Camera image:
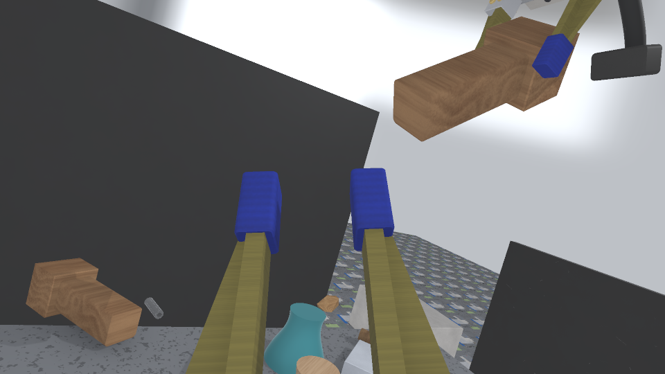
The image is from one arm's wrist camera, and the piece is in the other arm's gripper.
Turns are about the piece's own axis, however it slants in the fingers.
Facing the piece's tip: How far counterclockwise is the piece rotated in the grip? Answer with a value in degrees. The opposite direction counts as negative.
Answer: -26.5
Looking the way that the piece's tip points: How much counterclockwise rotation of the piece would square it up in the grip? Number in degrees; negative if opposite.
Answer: -26.5
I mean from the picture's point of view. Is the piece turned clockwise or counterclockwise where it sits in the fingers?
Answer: clockwise
